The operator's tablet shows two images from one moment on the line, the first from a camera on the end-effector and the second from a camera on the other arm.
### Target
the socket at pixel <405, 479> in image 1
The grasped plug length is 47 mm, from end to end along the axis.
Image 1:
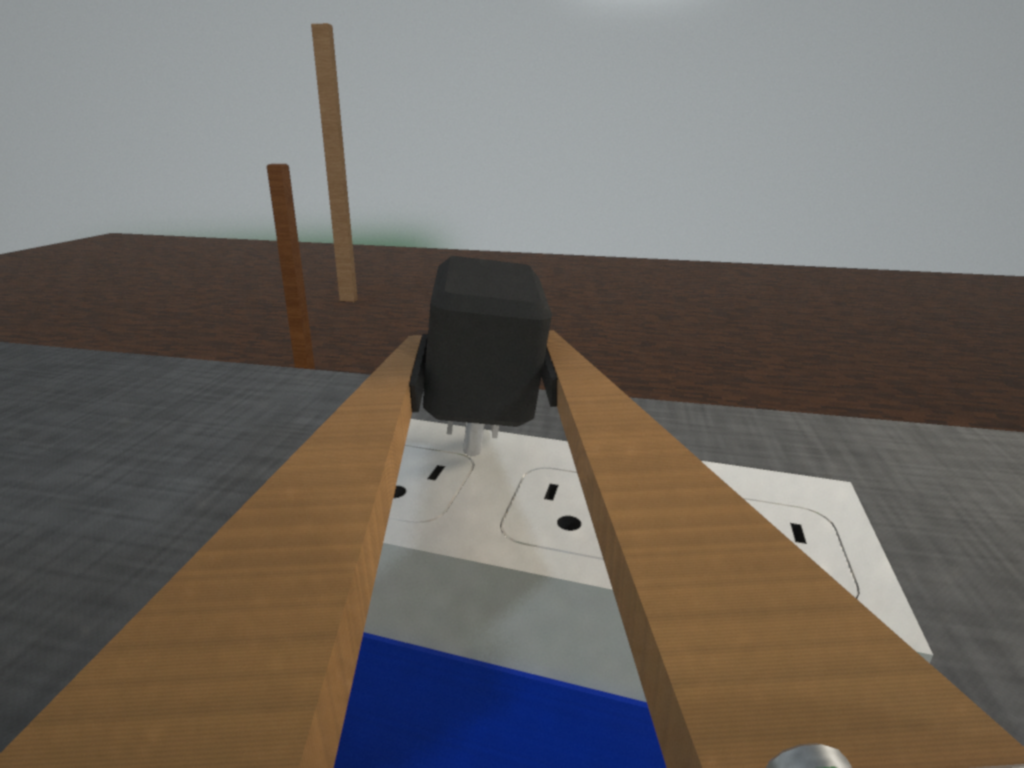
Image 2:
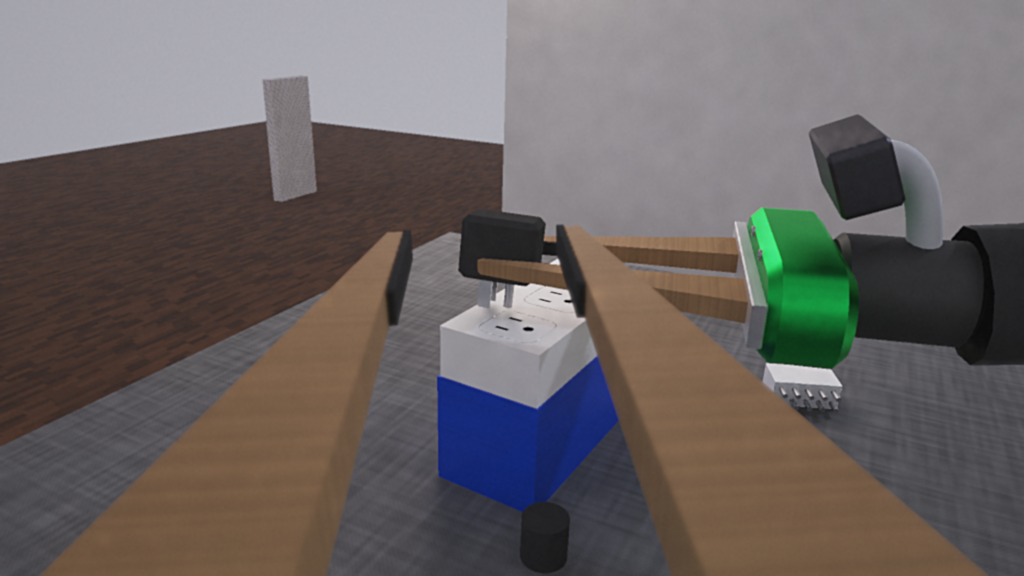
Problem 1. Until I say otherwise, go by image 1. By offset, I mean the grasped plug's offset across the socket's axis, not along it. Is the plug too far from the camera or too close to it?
Too far from the camera, by 13.7 mm.
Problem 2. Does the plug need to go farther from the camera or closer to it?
Closer to the camera, by 13.7 mm.
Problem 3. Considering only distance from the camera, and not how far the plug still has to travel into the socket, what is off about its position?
It is too far from the camera
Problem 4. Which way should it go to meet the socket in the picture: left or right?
Left
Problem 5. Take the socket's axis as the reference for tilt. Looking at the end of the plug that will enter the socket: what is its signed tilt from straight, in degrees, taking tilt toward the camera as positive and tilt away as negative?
-3.4°
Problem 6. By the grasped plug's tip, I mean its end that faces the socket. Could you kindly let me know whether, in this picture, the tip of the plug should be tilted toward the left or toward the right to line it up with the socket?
The tip should be tilted toward the right.
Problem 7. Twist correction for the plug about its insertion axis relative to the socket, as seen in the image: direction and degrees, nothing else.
clockwise 18.7°
